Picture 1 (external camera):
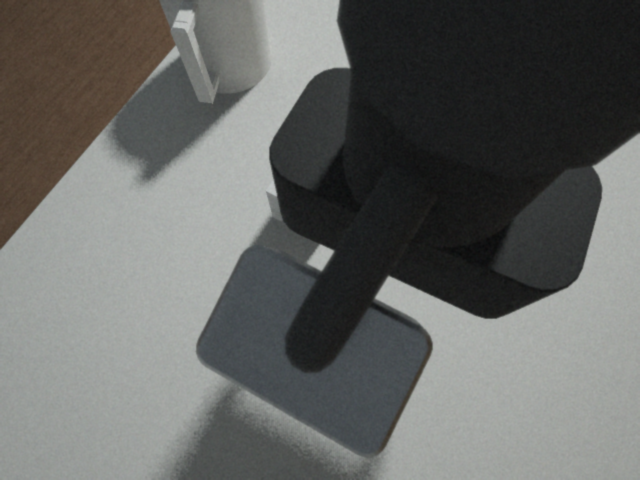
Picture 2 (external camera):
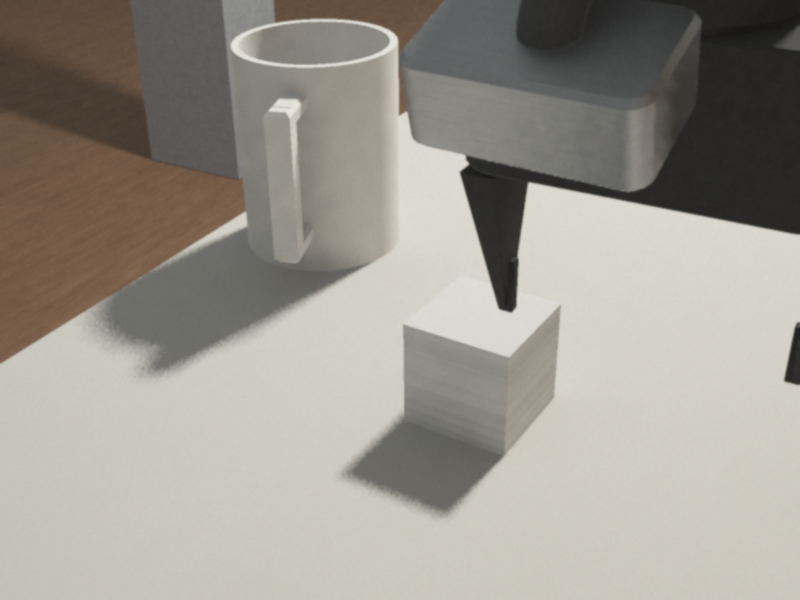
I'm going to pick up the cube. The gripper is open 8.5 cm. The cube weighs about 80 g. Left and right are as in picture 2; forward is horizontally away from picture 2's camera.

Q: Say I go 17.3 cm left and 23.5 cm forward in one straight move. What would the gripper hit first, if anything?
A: The mug
